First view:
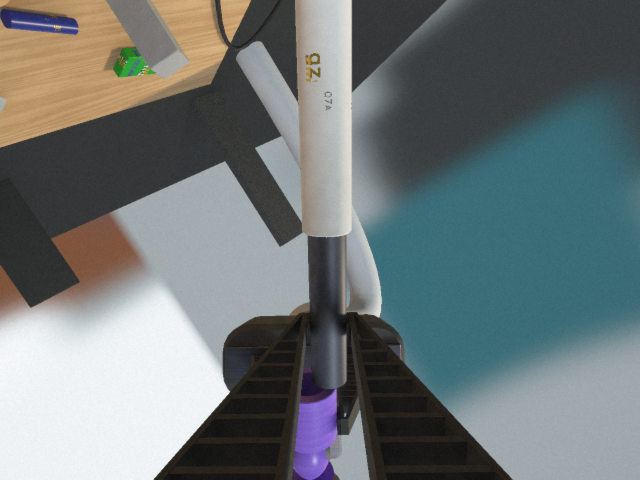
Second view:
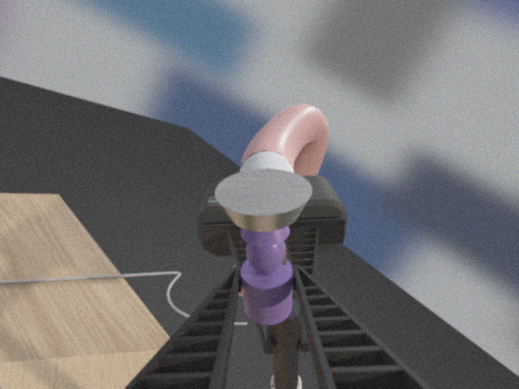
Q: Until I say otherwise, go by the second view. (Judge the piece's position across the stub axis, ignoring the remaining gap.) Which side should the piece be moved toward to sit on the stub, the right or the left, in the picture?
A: right
